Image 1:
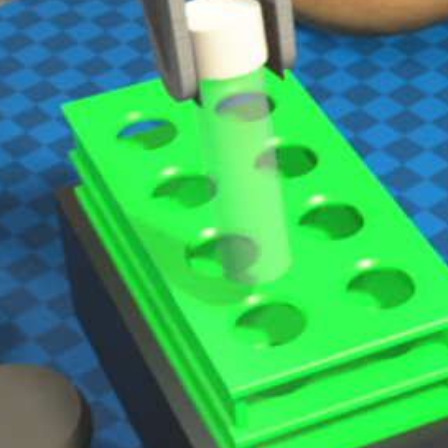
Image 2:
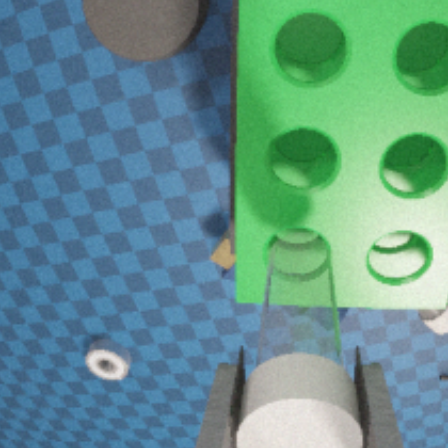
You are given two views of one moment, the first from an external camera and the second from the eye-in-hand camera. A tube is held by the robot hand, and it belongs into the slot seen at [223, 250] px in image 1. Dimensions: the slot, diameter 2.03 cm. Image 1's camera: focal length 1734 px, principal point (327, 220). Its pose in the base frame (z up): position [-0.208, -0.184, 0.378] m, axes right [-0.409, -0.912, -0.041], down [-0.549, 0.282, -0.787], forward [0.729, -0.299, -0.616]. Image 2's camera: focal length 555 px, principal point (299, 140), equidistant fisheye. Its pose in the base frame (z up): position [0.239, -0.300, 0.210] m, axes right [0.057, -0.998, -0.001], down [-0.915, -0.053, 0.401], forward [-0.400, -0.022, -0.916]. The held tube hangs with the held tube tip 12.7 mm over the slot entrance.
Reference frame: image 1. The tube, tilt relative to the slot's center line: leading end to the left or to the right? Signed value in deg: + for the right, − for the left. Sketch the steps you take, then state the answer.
Leading end at (256, 268)
50 mm back along its center line: (230, 106)
If it were straight, that would be at (244, 119)
The difference has a component of 11.7 px to the left
At about 3.86 px/mm, that's 11.7 / 3.86 = 3.0 mm
Its tail end leans asin(3.0 / 50) = 3° that way, so its leading end points to the right
Final answer: 3
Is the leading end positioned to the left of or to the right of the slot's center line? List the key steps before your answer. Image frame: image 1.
Leading end at (256, 268), slot at (223, 250)
Gap along the axis ≈ 12.7 mm
Pushed straight in, it lands at (259, 303)
Its miss has a component of 31.3 px to the right
Scale that way ≈ 3.51 px/mm
Offset = 31.3 / 3.51 = 8.9 mm
Final answer: Right
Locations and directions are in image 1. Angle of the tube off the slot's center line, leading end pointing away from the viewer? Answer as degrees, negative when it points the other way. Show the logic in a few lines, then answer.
If it were straight, the tube would be seen about 51° from end-on
It's seen about 59° from end-on
Its tail end leans 59 - 51 = 8° away from the viewer, so its leading end points toward the viewer
Final answer: -8
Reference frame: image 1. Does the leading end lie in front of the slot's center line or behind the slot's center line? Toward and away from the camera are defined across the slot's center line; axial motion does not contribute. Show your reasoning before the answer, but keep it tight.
Image 1: leading end at (256, 268), slot at (223, 250)
Image 2: leading end at (299, 260), slot at (303, 161)
Let g be the gap along the axis, d the offset away from image 1's camera, and s the offset to the right in image 1
s ≈ 8.9 mm
In image 1 it looks -5.9 mm out along the axis: 0.78 g + 0.63 d - 0.01 s = -5.9
In image 2 it looks 29.6 mm out along the axis: 0.44 g - 0.83 d + 0.34 s = 29.6
Solving: g = 12.9 mm, d = -25.2 mm
Final answer: In front
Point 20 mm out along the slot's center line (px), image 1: (217, 196)
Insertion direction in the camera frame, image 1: [0.04, 0.79, 0.62]
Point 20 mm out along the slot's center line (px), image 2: (303, 194)
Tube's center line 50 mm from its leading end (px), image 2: (299, 359)
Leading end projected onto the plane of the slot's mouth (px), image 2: (299, 236)
